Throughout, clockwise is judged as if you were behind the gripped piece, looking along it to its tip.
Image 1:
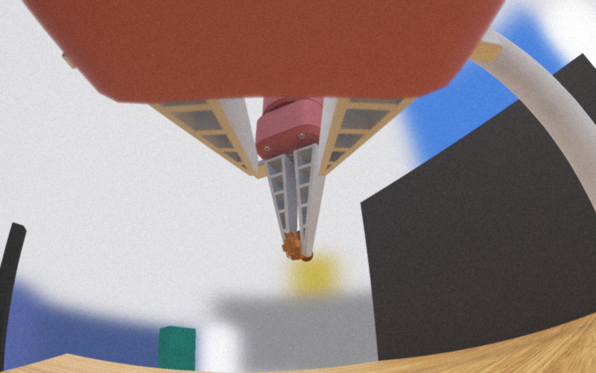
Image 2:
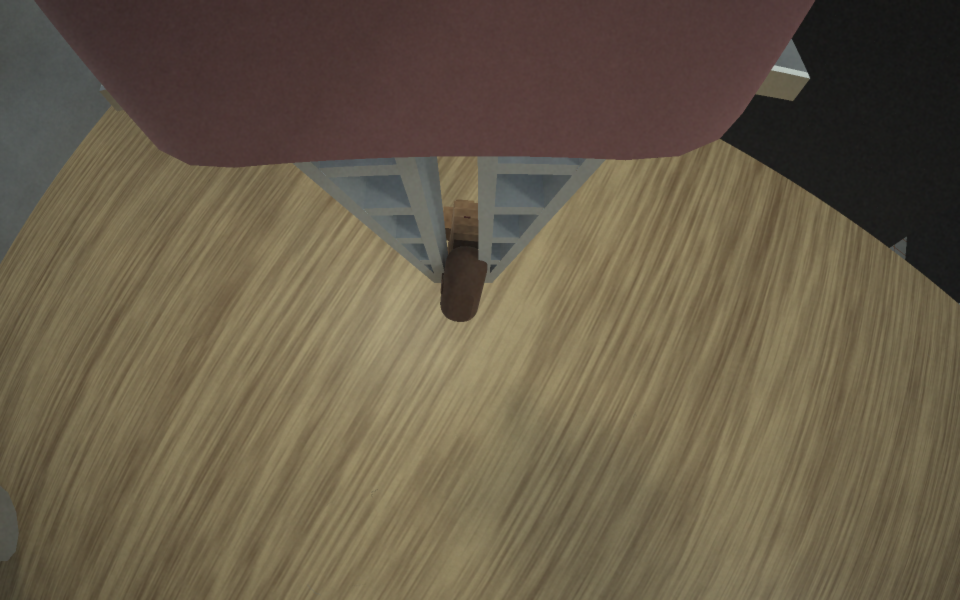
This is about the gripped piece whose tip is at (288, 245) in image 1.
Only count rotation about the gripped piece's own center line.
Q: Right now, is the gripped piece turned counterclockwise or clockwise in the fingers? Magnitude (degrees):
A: Clockwise, 8°

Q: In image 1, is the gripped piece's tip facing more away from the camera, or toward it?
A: Toward
